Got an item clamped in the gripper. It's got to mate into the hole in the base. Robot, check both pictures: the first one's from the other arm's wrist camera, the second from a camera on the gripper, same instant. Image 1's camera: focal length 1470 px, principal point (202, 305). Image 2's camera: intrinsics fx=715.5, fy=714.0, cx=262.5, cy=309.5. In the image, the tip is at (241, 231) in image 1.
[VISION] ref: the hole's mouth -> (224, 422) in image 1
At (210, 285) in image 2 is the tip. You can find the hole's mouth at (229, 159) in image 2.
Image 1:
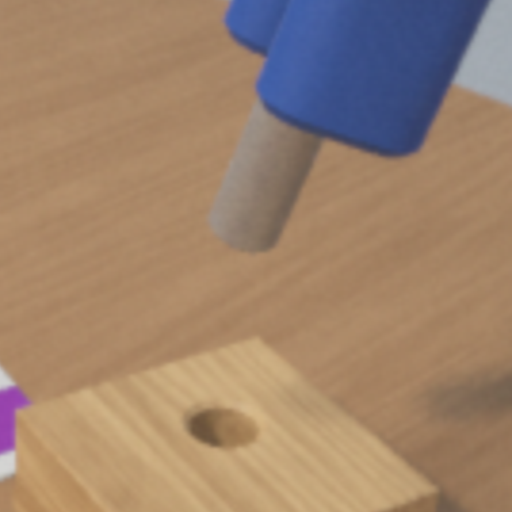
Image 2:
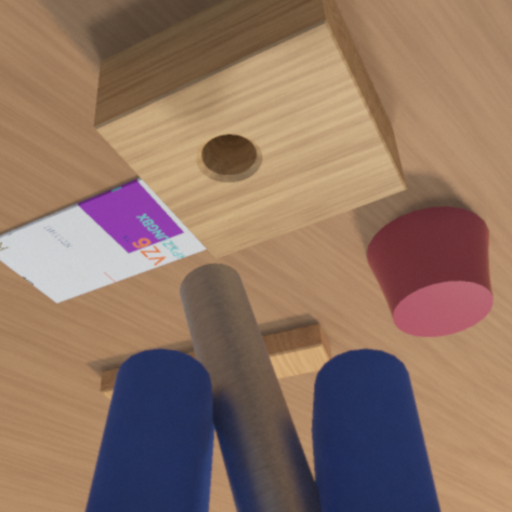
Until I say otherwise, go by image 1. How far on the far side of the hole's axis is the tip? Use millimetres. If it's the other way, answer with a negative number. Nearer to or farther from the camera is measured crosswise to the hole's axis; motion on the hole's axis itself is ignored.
+4.7

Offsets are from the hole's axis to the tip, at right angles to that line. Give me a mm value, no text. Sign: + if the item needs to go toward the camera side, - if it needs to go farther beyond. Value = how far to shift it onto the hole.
4.7

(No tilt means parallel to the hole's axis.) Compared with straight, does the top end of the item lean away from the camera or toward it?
toward

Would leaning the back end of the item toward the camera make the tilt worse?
Yes

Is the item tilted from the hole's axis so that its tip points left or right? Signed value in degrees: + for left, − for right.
+14

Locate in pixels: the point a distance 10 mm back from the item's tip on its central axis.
(263, 181)

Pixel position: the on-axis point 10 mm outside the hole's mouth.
(229, 371)

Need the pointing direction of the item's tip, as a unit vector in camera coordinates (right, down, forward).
[-0.31, 0.72, 0.63]

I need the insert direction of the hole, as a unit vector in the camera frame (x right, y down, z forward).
[-0.07, 0.85, 0.52]

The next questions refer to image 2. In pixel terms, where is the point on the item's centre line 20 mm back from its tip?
(234, 364)

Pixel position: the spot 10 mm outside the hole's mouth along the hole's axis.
(231, 194)

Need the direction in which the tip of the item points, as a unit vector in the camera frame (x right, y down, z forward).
[-0.25, -0.66, 0.71]

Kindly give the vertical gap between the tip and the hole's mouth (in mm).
32.7

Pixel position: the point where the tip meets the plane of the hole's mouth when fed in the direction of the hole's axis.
(206, 157)

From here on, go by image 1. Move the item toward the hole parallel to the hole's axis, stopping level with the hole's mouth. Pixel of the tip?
(224, 406)
